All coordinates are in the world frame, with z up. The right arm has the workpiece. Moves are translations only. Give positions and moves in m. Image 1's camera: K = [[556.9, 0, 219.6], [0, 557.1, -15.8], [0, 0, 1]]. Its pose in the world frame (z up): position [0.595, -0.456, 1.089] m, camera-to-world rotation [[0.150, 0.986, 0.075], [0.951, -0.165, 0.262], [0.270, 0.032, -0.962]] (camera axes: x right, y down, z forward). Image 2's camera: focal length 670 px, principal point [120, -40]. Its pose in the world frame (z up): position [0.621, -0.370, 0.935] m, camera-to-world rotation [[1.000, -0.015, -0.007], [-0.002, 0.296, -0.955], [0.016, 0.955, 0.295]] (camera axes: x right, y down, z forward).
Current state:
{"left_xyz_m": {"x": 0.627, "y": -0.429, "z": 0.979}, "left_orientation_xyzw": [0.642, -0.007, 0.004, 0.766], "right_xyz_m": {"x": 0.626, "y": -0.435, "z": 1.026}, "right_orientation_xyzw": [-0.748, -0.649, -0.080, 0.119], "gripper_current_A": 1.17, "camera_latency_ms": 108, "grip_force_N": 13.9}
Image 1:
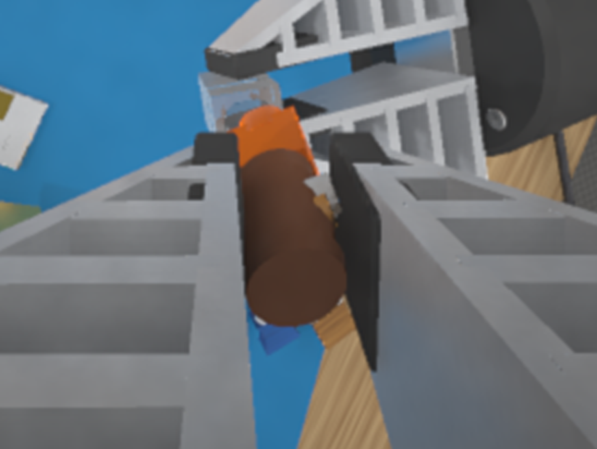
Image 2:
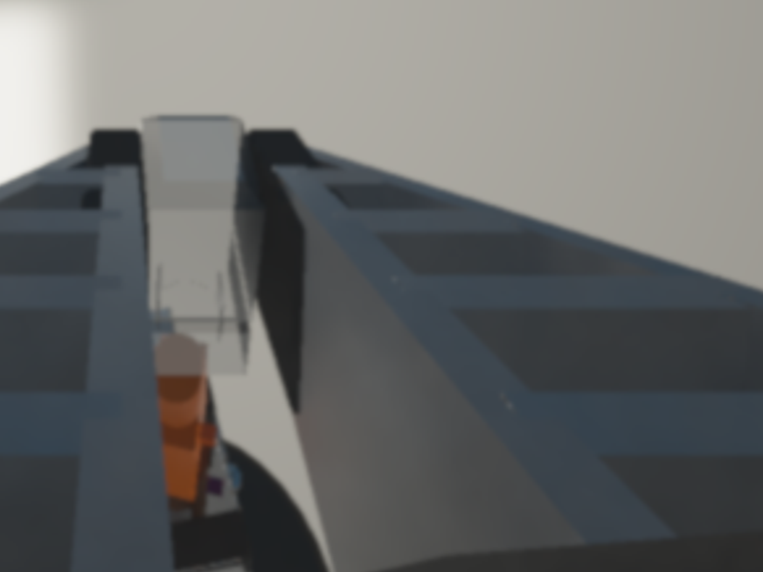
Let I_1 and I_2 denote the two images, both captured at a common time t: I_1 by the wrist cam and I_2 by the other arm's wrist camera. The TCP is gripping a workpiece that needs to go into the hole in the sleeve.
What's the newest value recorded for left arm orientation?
[0.642, -0.007, 0.004, 0.766]
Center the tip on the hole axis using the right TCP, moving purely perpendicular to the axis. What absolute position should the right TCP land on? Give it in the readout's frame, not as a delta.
{"x": 0.627, "y": -0.436, "z": 1.026}
